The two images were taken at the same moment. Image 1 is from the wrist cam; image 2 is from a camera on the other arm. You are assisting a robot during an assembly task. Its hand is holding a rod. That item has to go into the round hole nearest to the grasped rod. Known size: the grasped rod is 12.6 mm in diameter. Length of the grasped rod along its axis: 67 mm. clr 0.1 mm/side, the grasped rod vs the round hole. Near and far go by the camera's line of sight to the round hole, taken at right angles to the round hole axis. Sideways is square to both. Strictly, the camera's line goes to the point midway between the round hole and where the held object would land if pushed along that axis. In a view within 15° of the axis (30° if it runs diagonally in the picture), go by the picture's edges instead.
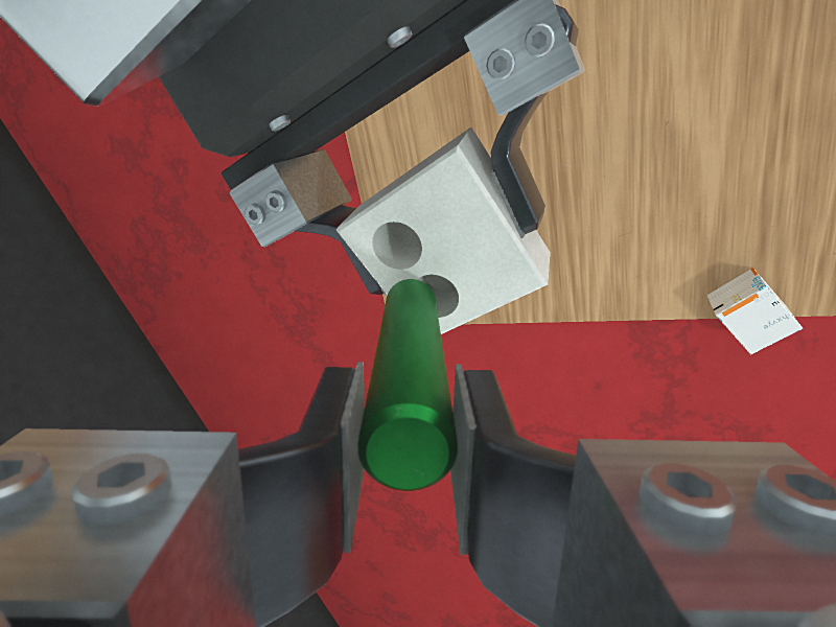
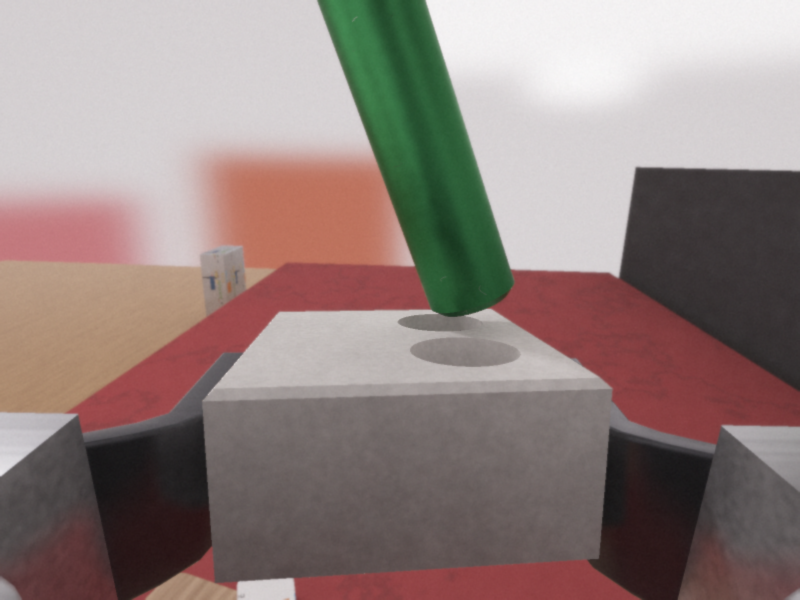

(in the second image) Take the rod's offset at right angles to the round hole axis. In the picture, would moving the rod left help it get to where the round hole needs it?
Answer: Yes
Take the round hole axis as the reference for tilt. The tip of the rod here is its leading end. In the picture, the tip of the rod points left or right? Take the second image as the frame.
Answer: right
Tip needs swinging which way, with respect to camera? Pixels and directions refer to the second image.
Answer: Toward the camera.
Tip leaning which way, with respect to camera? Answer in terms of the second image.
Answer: Away from the camera.
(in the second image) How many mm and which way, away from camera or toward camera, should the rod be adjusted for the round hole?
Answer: 1.9 mm away from the camera.
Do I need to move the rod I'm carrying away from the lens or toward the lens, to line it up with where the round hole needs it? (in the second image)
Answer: I need to move it away from the lens.
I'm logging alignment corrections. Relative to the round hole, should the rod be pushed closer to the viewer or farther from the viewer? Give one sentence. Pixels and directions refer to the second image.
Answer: It should be pushed farther from the viewer.
